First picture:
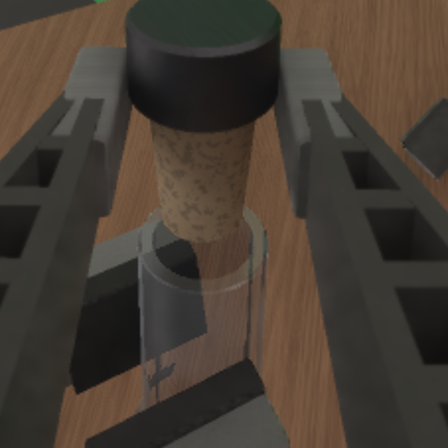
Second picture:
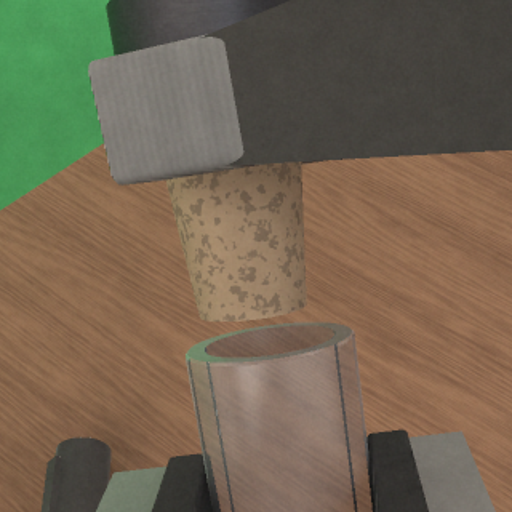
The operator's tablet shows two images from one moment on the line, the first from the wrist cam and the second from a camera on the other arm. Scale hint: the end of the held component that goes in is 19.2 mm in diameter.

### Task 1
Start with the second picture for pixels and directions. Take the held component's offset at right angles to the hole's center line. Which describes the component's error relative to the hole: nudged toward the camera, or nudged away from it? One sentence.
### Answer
It's nudged away from the camera.

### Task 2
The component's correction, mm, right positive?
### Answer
1.8 mm

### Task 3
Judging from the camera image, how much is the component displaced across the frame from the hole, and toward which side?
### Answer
1.8 mm toward the left

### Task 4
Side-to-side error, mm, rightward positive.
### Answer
-1.8 mm
